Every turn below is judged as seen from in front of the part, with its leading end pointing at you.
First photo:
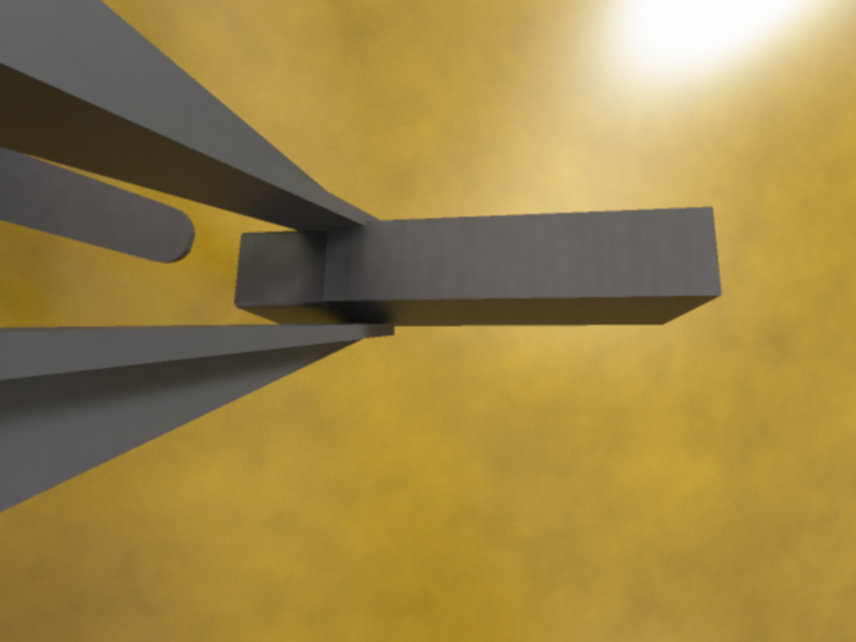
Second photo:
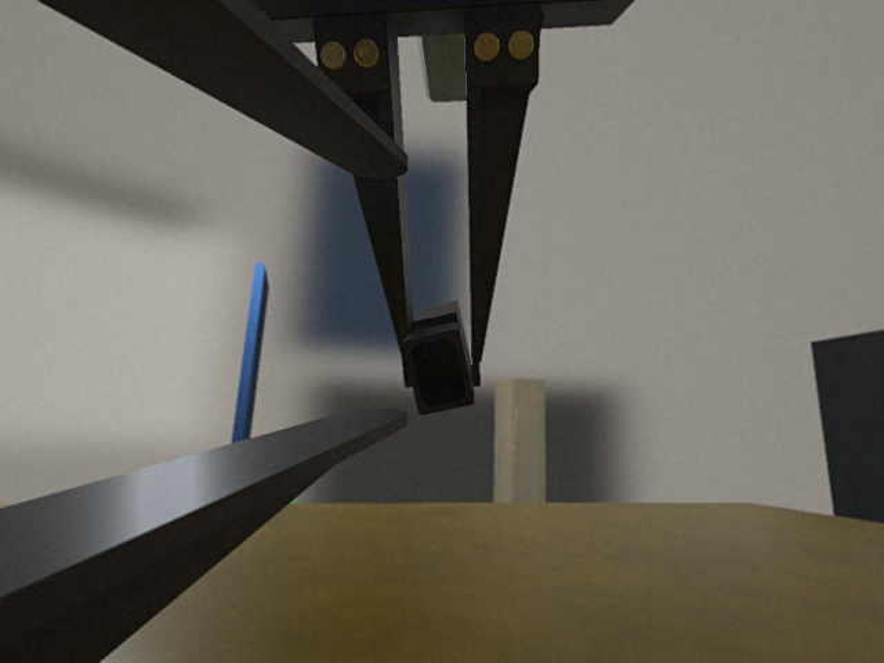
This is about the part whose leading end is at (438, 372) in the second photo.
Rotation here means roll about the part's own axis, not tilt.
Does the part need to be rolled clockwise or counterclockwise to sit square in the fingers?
Clockwise
